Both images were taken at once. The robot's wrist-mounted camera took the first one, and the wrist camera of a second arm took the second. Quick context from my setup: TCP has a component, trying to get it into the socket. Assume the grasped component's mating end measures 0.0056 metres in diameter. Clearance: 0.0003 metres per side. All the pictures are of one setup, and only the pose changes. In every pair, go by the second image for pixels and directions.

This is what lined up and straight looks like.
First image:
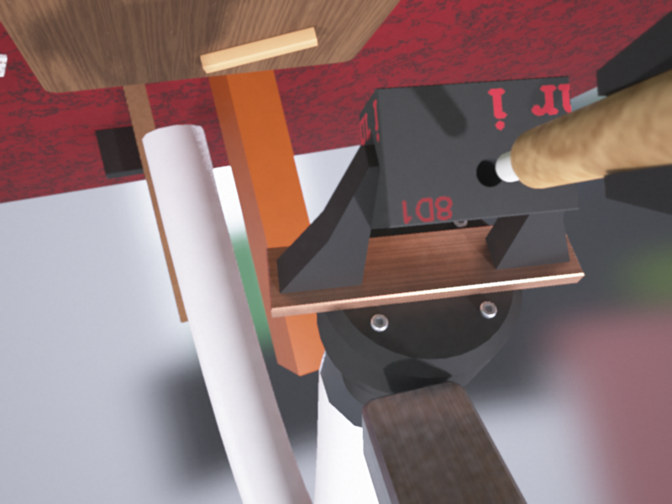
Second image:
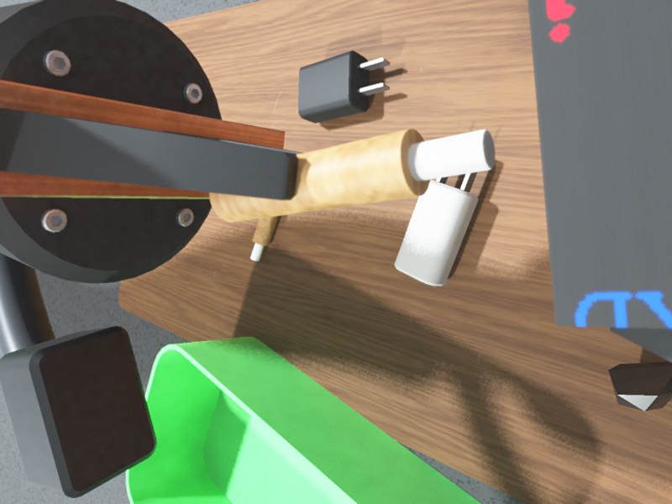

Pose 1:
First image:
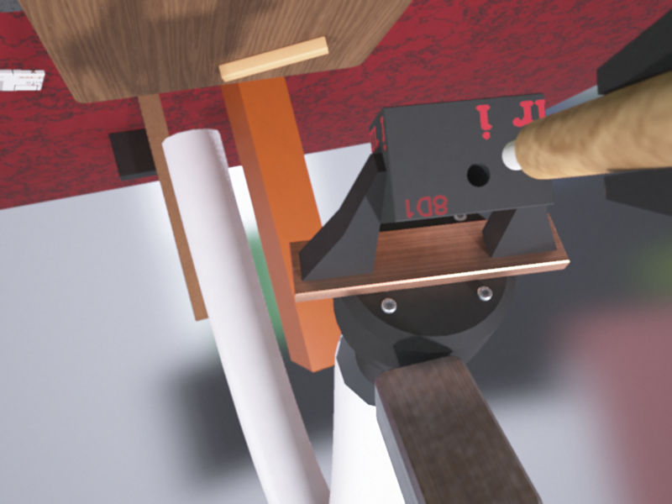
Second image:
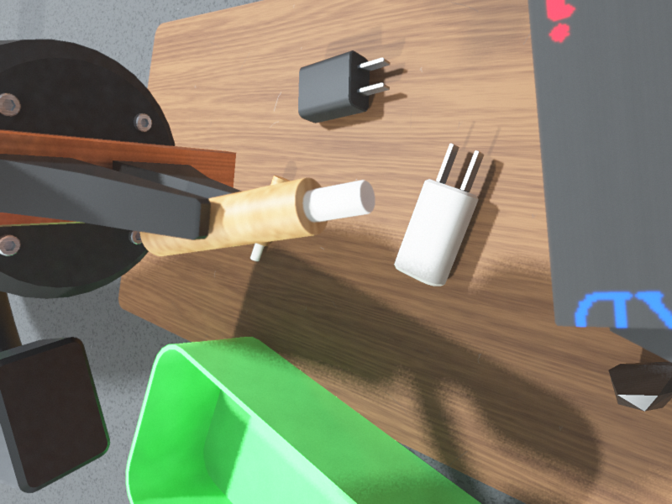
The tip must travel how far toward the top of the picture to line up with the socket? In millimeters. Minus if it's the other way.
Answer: +4.0

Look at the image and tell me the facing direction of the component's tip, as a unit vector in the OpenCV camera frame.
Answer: [0.84, -0.10, -0.53]

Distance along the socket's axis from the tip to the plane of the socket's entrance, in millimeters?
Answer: 29.7 mm

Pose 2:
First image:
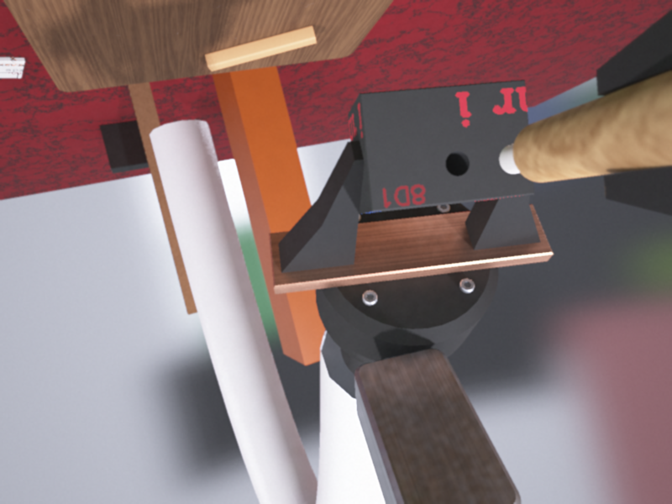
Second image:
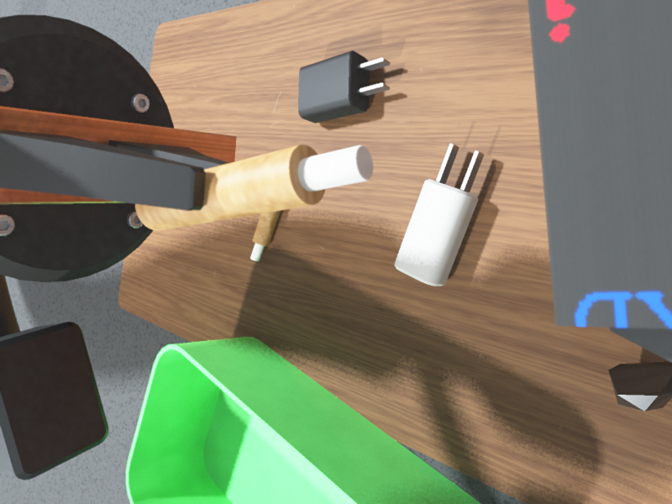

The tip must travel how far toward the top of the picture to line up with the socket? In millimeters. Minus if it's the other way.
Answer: -1.4

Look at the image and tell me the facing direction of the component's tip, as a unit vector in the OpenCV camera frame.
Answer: [0.82, -0.08, -0.56]

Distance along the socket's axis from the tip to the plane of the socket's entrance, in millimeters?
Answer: 27.5 mm
